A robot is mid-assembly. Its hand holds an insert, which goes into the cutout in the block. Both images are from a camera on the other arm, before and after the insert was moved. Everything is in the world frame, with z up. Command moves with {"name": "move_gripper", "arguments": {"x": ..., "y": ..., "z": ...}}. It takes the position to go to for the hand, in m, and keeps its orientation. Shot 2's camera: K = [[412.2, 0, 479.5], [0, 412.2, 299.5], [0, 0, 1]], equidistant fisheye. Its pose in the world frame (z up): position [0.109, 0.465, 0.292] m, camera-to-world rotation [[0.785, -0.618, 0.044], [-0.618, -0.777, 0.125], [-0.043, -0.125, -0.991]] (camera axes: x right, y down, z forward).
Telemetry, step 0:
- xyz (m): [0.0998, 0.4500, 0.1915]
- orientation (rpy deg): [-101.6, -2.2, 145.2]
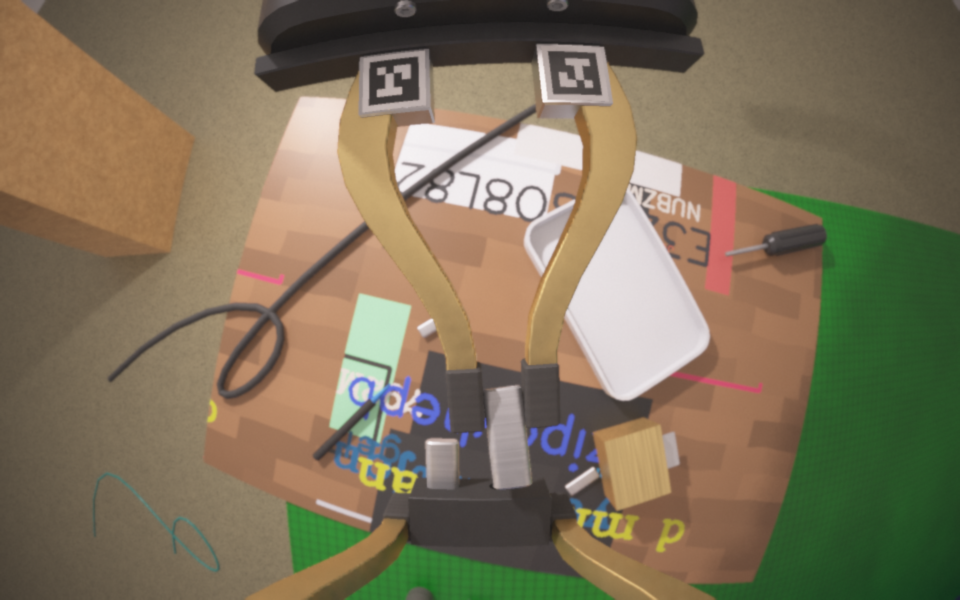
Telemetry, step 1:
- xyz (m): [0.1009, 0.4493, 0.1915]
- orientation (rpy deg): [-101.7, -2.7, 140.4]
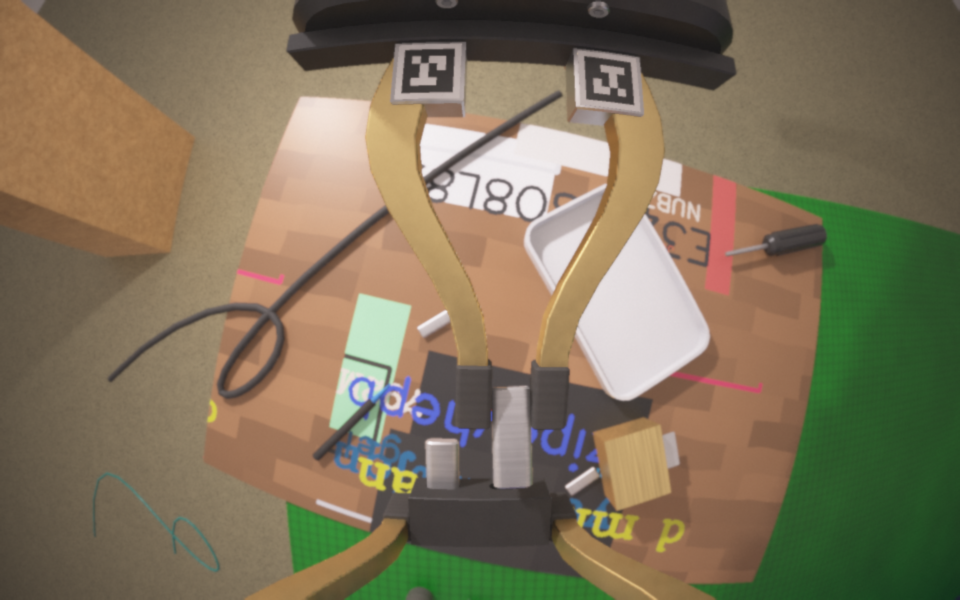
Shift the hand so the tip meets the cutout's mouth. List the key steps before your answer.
Now at [0.1009, 0.4493, 0.1915]
Move by [-0.0049, -0.0040, -0.0187]
x: 0.1009 - 0.0049 = 0.0960
y: 0.4493 - 0.0040 = 0.4453
z: 0.1915 - 0.0187 = 0.1728
So: {"name": "move_gripper", "arguments": {"x": 0.0960, "y": 0.4453, "z": 0.1728}}
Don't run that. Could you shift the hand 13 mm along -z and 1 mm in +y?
{"name": "move_gripper", "arguments": {"x": 0.1009, "y": 0.4503, "z": 0.1785}}
